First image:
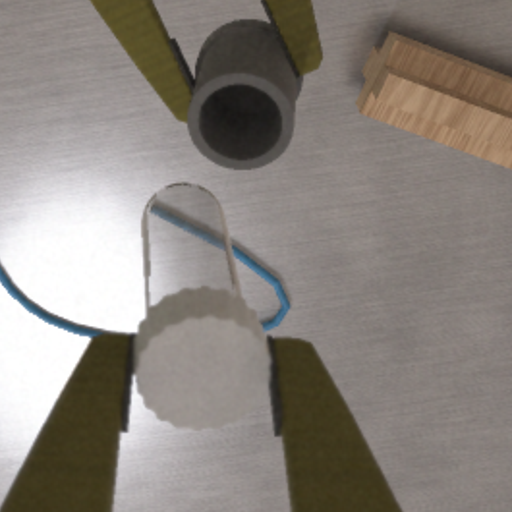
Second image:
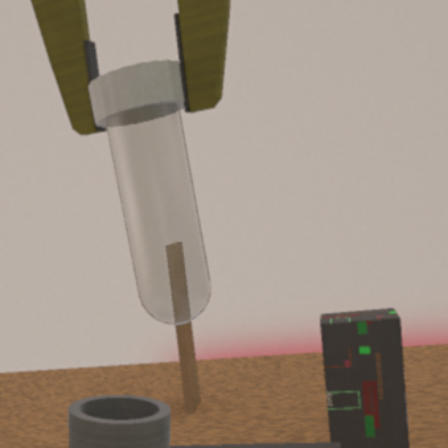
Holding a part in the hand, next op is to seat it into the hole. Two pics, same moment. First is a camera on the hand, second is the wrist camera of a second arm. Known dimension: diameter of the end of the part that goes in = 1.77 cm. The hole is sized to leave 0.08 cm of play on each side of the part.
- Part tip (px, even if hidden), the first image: [180, 205]
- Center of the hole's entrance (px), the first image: [240, 122]
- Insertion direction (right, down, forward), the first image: [0.12, -0.41, 0.90]
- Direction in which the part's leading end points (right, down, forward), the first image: [-0.07, -0.36, 0.93]
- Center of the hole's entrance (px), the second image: [119, 408]
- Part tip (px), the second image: [181, 323]
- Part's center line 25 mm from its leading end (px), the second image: [162, 220]
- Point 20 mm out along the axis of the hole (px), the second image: [119, 326]
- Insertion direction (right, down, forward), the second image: [0.00, 0.99, 0.17]
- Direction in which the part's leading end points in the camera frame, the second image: [0.20, 0.97, 0.12]
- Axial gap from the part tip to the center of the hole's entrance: 20.0 mm
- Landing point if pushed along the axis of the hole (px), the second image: [179, 403]
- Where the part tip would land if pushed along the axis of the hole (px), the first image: [192, 162]
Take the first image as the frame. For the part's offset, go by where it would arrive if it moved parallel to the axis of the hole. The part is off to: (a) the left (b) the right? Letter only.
a
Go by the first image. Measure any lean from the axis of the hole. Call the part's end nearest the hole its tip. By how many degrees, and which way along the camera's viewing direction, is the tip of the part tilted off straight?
5° away from the camera
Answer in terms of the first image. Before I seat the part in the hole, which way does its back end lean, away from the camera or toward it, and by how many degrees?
Toward the camera, by 5 degrees.
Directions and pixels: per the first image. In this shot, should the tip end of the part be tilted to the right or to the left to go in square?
It should be tilted to the right.
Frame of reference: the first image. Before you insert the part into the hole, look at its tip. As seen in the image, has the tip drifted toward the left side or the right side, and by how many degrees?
The left side, 10 degrees
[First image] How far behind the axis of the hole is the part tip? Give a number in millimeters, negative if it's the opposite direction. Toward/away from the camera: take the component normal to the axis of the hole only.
12.8
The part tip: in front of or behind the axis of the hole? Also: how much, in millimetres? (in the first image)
12.8 mm behind
